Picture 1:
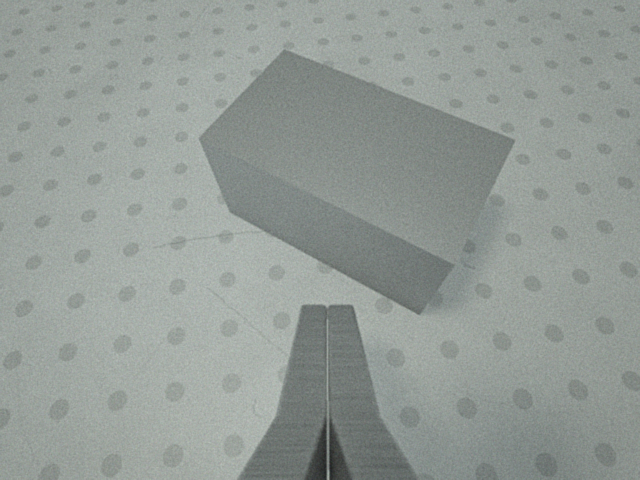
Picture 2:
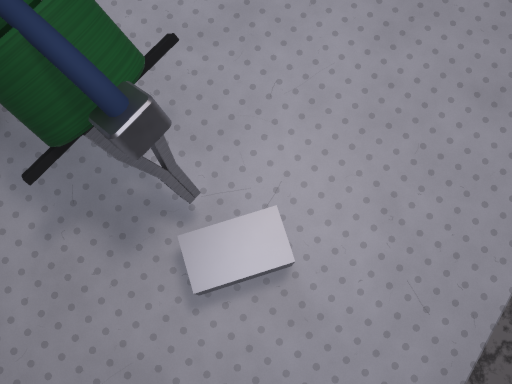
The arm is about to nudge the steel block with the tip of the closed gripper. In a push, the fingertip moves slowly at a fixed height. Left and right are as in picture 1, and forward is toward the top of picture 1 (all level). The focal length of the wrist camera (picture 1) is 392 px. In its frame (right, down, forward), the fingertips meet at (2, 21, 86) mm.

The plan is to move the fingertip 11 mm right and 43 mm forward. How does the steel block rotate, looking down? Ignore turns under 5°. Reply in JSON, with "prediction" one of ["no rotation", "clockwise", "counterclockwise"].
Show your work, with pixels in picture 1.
The push goes from (327, 336) to (367, 176).
In picture 1, it goes mostly up.
The center of mass is at (351, 181). Projected to the push's height, it's at (353, 156).
The push's line passes right of the center of mass.
Pushing up, right of the center of mass, turns it counterclockwise.
Answer: {"prediction": "counterclockwise"}
